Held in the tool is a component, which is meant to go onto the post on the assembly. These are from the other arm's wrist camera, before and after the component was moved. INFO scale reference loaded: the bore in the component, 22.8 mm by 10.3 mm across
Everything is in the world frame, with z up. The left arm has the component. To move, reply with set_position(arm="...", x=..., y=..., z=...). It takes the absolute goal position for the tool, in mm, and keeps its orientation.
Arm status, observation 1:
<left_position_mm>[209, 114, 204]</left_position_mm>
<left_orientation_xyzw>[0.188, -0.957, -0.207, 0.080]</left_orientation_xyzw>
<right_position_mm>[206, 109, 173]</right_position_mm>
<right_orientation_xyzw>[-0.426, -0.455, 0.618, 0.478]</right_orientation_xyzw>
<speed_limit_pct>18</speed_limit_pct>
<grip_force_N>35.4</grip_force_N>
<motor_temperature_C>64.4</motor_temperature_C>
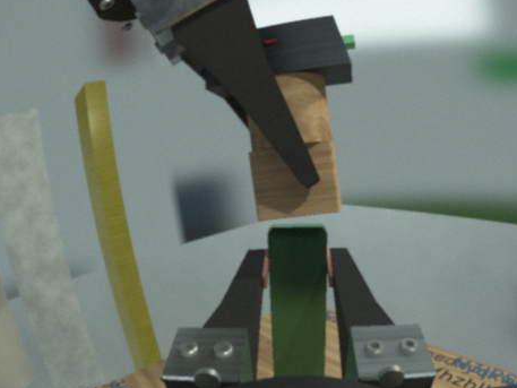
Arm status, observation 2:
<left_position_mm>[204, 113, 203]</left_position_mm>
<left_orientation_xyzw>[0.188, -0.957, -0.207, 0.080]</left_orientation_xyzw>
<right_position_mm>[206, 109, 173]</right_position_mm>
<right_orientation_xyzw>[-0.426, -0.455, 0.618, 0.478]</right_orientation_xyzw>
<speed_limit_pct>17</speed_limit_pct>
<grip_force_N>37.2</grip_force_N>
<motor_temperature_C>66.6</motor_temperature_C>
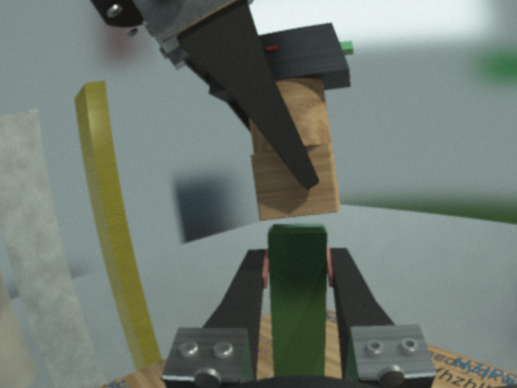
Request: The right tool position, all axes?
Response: [206, 109, 173]
